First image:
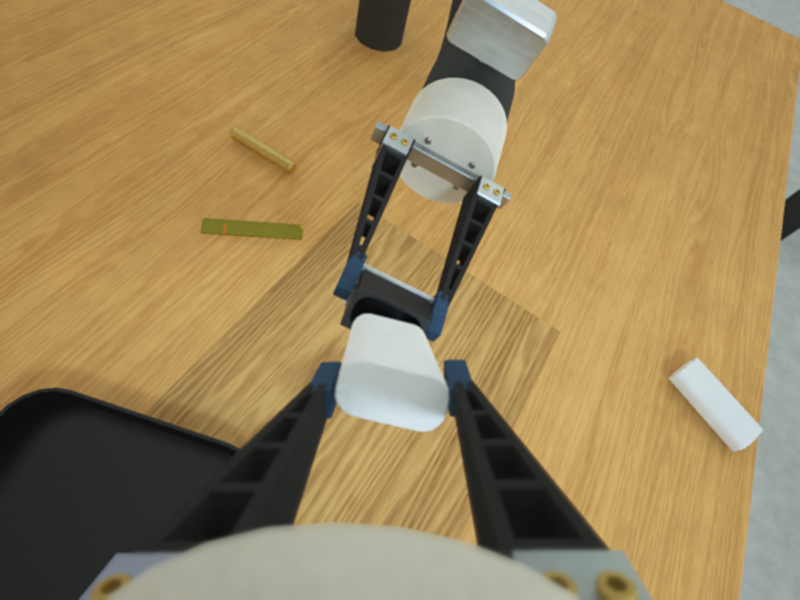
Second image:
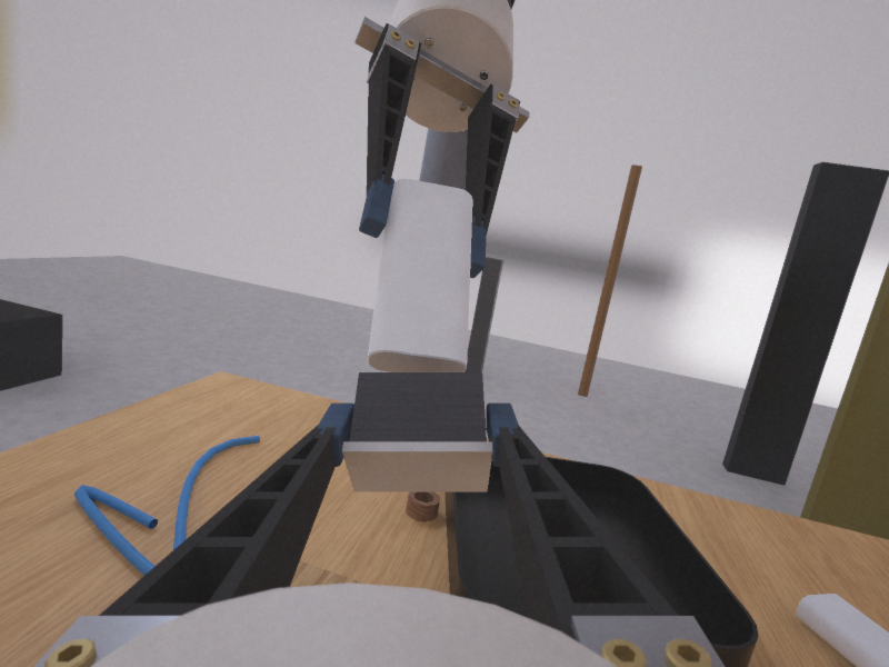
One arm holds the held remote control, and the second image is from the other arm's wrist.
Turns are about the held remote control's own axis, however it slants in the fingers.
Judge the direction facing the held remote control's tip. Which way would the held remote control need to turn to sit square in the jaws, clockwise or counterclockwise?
clockwise
